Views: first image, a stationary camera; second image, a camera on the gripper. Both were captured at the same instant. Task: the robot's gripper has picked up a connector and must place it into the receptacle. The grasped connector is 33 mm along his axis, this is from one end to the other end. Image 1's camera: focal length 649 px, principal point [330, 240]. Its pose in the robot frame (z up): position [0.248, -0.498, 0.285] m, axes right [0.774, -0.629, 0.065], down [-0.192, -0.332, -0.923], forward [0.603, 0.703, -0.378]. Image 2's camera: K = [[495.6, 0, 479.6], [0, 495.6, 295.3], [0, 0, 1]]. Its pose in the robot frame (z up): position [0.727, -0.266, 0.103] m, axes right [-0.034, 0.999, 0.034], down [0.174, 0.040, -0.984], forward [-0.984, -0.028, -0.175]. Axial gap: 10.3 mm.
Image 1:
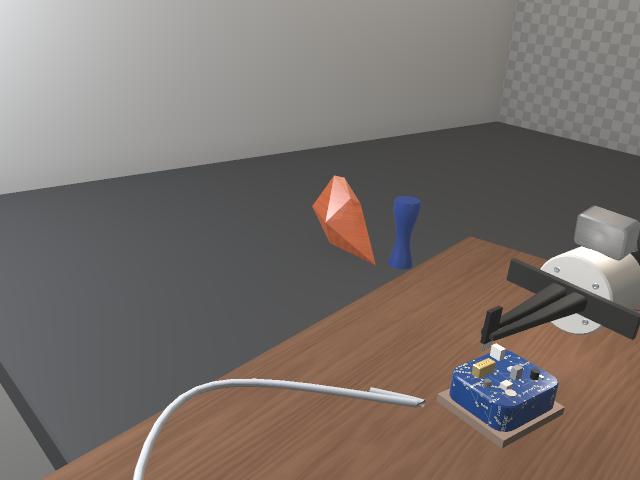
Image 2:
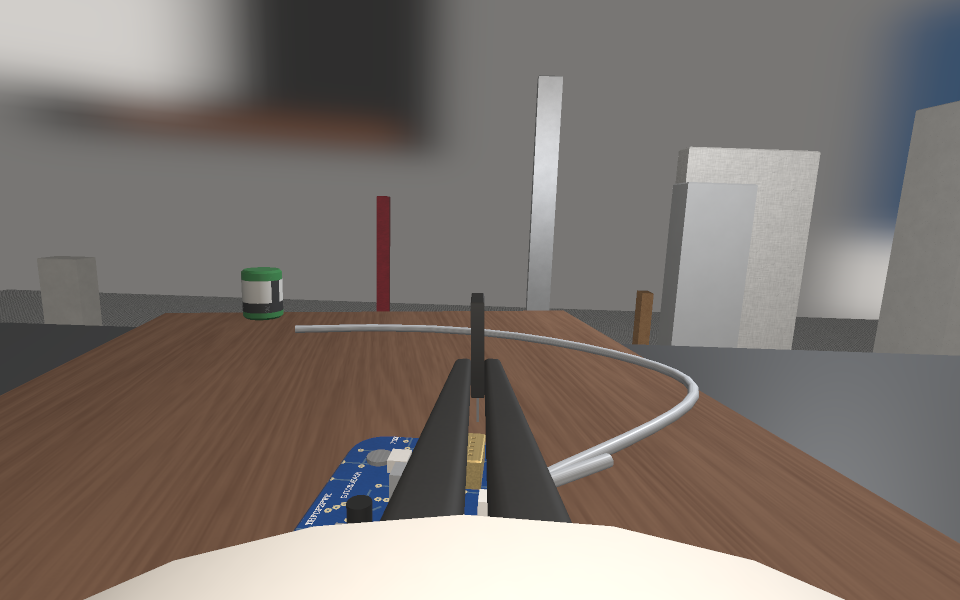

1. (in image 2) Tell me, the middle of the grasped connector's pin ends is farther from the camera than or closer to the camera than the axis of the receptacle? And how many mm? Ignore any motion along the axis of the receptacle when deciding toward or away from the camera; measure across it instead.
1 mm closer
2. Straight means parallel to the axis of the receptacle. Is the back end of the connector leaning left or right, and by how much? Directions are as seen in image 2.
Left, 2°
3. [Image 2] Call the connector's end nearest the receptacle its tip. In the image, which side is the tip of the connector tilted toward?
Right
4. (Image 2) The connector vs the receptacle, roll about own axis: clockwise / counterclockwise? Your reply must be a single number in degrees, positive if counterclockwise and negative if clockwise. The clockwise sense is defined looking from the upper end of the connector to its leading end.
+4
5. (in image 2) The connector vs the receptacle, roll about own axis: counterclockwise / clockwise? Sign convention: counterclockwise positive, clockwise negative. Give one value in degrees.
+4
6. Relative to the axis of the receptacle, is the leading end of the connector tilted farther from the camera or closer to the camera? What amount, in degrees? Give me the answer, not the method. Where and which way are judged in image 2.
1° farther
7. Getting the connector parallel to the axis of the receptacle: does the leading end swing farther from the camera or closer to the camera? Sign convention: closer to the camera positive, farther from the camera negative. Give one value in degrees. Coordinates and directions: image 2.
+1
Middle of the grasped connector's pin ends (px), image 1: [485, 349]
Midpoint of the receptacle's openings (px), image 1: [484, 363]
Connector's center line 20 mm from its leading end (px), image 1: [491, 325]
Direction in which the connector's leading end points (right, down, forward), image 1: [-0.10, 0.91, 0.39]
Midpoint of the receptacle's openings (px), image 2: [471, 445]
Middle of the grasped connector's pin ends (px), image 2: [477, 413]
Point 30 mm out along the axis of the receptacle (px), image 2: [475, 344]
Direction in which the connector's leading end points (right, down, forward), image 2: [0.00, 0.98, 0.19]
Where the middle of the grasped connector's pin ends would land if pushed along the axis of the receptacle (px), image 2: [476, 447]
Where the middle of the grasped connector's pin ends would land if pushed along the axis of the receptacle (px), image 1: [483, 361]
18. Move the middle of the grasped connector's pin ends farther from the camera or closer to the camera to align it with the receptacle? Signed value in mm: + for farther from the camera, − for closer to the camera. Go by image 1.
-1
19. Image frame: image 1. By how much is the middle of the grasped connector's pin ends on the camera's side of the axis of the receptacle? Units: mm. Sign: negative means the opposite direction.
-1
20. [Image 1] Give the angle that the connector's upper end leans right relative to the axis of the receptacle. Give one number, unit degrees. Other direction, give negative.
+2
